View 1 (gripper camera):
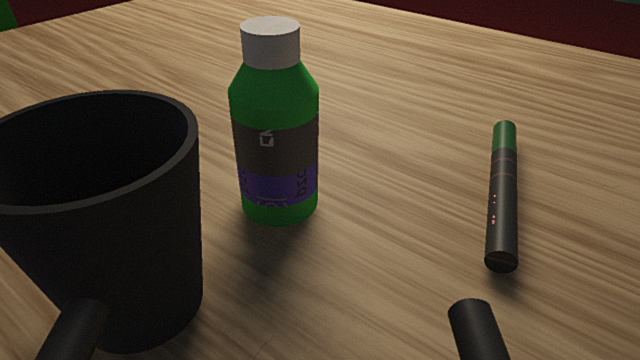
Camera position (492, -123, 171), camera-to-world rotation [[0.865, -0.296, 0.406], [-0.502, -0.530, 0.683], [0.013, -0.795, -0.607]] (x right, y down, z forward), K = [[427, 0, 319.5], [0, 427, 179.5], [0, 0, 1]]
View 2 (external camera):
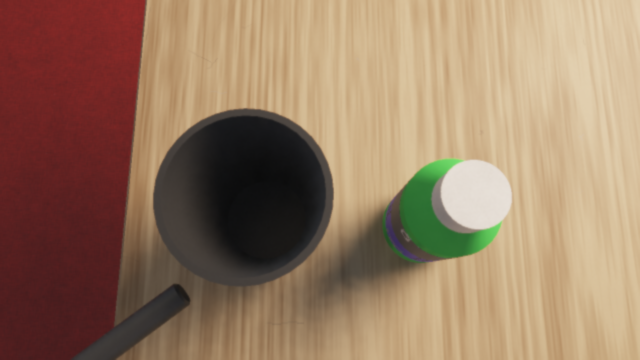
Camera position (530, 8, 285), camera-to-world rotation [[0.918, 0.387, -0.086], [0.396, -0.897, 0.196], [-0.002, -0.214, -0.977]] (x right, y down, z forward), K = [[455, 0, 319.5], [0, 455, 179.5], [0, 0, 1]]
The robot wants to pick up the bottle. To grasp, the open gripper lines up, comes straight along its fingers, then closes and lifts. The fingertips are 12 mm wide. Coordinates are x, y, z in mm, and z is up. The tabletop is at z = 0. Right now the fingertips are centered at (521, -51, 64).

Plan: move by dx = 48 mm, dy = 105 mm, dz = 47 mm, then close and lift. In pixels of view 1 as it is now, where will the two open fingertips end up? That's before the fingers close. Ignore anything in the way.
(157, 21) and (380, 24)

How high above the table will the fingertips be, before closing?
111 mm

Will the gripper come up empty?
Yes

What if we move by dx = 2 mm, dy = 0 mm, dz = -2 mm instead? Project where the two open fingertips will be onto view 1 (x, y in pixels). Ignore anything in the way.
(120, 309) and (450, 310)

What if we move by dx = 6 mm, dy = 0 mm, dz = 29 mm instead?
(102, 228) and (485, 230)

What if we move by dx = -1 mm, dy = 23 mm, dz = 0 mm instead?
(95, 257) and (394, 258)

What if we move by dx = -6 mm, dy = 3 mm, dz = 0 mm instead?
(87, 309) and (424, 310)
